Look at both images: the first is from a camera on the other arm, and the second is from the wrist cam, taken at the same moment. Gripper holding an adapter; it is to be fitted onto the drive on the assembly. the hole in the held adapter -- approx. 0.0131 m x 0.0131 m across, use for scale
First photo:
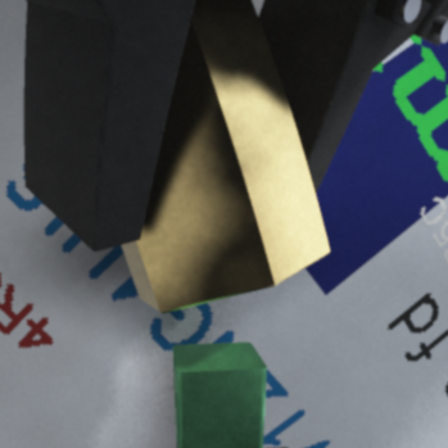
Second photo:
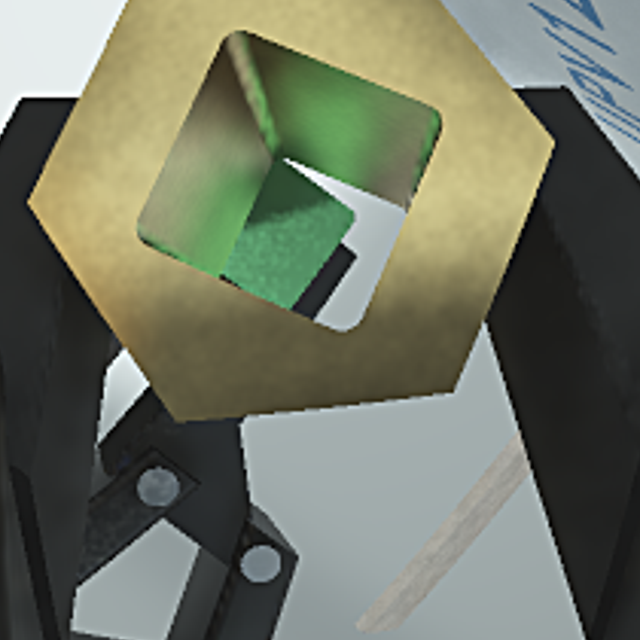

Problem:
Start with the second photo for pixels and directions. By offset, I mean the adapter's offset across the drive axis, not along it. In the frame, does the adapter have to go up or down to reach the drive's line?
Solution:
It has to go up in the frame.

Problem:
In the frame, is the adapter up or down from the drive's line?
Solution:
It's down from the line in the frame.

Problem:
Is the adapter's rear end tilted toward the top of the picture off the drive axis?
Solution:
yes

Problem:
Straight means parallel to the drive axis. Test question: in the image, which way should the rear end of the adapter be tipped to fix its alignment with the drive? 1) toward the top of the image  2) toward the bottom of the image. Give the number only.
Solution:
2

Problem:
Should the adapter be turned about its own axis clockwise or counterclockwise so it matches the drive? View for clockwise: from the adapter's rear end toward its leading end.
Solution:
clockwise
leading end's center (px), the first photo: (231, 276)
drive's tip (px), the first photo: (216, 355)
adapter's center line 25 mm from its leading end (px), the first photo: (178, 109)
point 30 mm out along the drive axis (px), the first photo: (215, 149)
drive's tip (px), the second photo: (270, 229)
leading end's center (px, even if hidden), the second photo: (313, 249)
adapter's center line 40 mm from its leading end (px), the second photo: (290, 178)
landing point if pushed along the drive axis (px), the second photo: (290, 240)
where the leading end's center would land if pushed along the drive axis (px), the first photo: (231, 354)
